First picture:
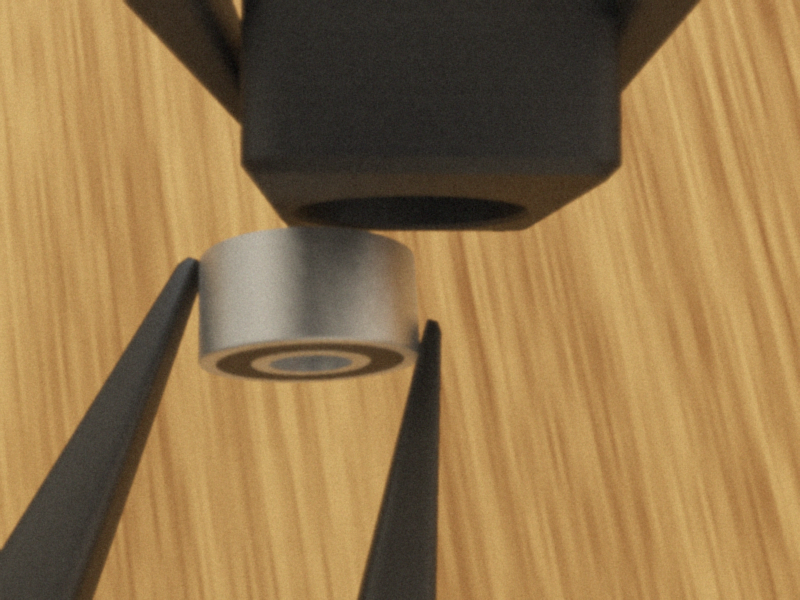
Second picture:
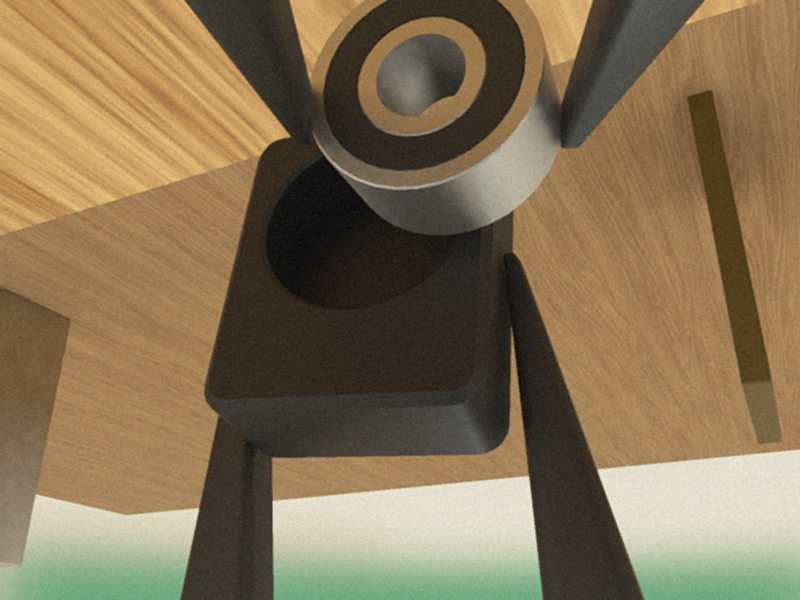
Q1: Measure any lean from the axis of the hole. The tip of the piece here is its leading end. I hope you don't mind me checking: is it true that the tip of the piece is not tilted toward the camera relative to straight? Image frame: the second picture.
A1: Yes
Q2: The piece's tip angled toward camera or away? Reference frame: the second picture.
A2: away
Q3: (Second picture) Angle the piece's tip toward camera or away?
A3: toward
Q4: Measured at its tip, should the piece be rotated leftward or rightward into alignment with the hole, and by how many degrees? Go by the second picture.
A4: Leftward, 7.2°
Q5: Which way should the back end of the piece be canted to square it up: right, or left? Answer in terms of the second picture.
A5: It should be canted right.
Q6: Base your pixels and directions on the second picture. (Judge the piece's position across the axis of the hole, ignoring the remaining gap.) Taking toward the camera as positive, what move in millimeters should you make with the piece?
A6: 2.4 mm
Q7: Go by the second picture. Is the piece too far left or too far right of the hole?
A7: right
